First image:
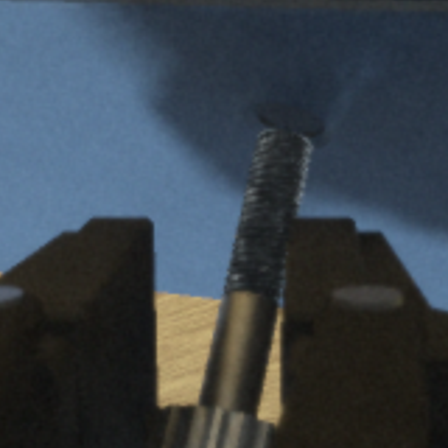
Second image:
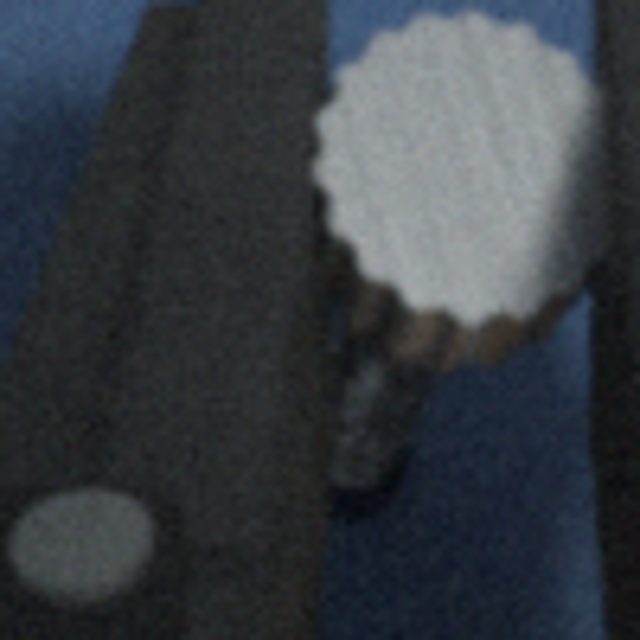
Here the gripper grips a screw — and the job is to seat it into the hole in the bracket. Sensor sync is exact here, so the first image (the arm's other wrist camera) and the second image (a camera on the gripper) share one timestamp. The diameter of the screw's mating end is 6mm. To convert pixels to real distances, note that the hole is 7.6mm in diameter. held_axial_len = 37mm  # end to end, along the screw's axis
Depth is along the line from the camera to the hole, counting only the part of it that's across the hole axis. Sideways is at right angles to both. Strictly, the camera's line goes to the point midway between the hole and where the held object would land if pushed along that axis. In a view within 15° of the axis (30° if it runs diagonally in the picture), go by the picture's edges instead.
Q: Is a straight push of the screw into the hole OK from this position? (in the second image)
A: Not yet. Tilt the screw's tail end 2° to the right and 4° away from the viewer, pivoting on its tip. Then slide it straight in.
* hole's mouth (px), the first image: x=288, y=126
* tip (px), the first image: x=285, y=140
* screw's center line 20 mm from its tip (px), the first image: x=247, y=318
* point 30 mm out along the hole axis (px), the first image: x=210, y=399
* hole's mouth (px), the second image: x=348, y=447
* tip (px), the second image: x=353, y=431
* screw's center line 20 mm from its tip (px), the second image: x=410, y=300
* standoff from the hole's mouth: 1.5 mm
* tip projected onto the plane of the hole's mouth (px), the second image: x=347, y=440
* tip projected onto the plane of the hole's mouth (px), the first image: x=288, y=127
